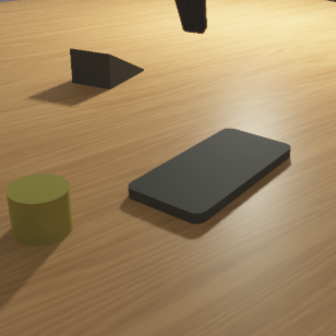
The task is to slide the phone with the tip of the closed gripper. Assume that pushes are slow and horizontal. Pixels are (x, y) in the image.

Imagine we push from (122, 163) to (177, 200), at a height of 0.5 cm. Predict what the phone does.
It slides, and turns counterclockwise by about 30° (seen from above).
